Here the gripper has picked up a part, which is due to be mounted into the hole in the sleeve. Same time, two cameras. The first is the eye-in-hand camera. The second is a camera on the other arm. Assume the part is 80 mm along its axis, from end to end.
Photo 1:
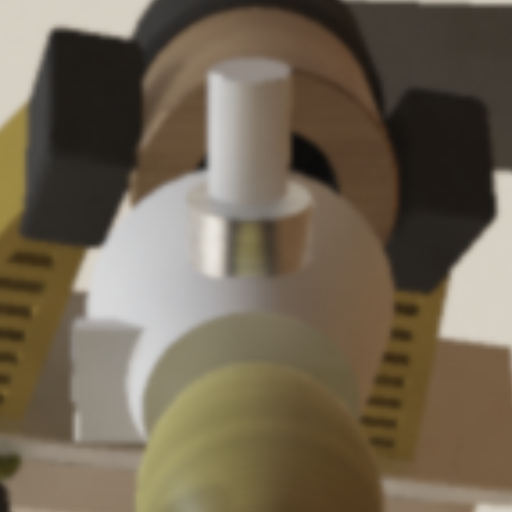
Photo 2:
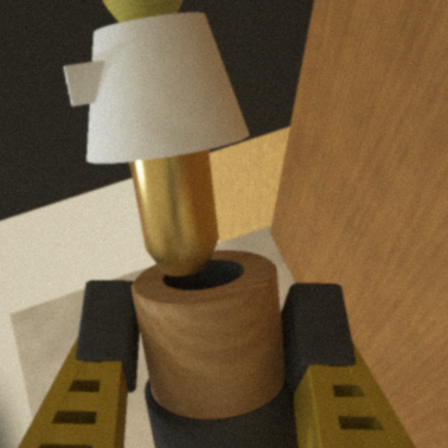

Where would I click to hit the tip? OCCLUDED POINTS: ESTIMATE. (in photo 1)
[231, 221]
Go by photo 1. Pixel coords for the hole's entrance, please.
[263, 200]
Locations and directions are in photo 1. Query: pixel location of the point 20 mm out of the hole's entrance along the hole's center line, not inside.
[276, 284]
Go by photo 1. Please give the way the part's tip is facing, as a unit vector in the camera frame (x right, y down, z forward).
[0.00, -0.53, 0.85]
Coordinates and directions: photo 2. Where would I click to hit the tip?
[185, 266]
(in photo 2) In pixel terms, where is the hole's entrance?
[202, 273]
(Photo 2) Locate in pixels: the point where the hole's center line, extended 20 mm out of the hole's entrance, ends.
[187, 160]
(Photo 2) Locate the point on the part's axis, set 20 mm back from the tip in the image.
[167, 148]
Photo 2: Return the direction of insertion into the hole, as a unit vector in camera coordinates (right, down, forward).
[0.15, 0.92, 0.37]
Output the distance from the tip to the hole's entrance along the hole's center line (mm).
2.4
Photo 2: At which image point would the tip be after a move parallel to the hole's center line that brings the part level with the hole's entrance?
[187, 279]
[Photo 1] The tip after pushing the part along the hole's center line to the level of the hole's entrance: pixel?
[230, 212]
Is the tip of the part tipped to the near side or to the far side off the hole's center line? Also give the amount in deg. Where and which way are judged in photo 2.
0°
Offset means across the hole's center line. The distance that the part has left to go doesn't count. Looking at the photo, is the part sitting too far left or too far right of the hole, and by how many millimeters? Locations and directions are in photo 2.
Too far left, 2.9 mm
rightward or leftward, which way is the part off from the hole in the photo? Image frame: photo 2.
leftward
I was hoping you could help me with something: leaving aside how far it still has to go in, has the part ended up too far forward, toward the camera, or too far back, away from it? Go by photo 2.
forward
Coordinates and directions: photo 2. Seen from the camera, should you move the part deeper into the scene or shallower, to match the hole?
Deeper
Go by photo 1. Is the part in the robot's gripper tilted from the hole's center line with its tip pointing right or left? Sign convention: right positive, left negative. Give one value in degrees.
0
